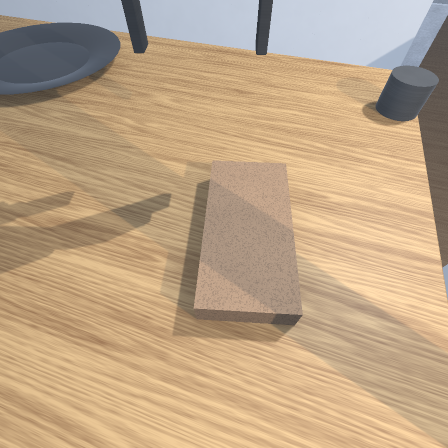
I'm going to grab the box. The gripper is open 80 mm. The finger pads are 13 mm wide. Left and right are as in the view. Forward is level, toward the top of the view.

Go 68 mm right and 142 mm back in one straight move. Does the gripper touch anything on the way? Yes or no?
No
